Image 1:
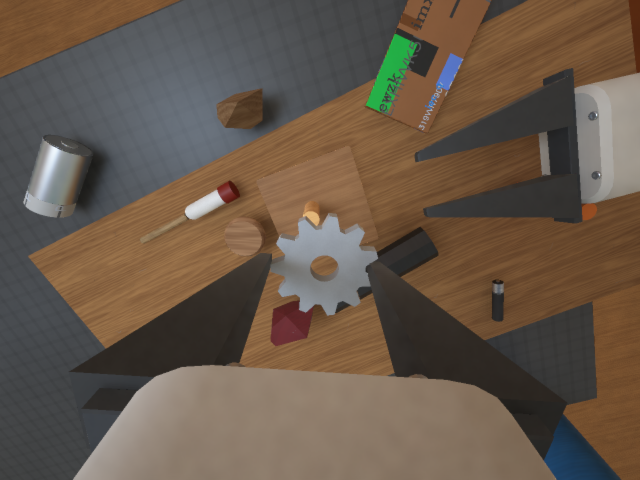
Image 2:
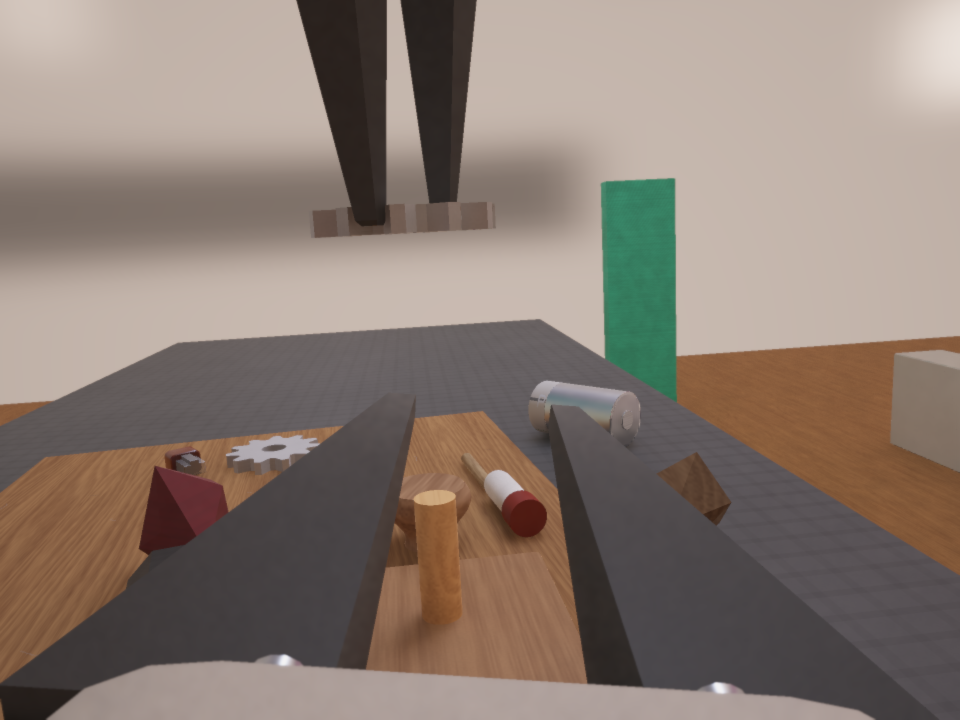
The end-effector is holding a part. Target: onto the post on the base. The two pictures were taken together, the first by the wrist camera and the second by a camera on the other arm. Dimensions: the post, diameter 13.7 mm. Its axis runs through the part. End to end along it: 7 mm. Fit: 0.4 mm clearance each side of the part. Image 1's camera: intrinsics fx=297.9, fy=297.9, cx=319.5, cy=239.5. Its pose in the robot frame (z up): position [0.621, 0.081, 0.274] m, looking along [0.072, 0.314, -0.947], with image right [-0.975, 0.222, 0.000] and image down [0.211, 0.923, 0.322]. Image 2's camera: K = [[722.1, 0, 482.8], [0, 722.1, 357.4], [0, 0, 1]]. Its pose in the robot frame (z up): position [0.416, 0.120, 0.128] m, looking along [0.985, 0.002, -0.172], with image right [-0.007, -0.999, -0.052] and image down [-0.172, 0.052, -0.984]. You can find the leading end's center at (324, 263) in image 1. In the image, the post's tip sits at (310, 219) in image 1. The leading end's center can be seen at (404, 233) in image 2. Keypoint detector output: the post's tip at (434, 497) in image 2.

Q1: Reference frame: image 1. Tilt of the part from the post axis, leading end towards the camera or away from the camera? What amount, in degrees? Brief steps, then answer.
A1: If it were straight, the part would be seen about 23° from end-on
It's seen about 23° from end-on
Its rear end leans 23 - 23 = 0°
Final answer: 0°
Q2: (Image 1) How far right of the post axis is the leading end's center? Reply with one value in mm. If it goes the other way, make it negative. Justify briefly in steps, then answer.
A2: Leading end at (324, 263), post at (310, 219)
Gap along the axis ≈ 85.6 mm
Pushed straight on, it lands at (322, 220)
Its miss has a component of 12.0 px right
Scale that way ≈ 1.25 px/mm
Offset = 12.0 / 1.25 = 9.6 mm
Final answer: 9.6
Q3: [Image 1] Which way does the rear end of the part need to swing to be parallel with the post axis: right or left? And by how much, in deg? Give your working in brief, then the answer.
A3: Leading end at (324, 263)
10 mm back along its center line: (324, 270)
If it were straight, that would be at (324, 270)
The difference has a component of 0.0 px right
At about 2.01 px/mm, that's 0.0 / 2.01 = 0.0 mm
Its rear end leans asin(0.0 / 10) = 0° that way
Final answer: 0°
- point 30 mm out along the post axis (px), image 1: (309, 230)
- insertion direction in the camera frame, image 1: [0.00, -0.32, 0.95]
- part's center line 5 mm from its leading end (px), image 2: (403, 216)
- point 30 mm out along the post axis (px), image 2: (428, 408)
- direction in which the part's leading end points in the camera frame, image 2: [0.05, 0.98, 0.17]
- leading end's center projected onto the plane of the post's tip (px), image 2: (423, 508)
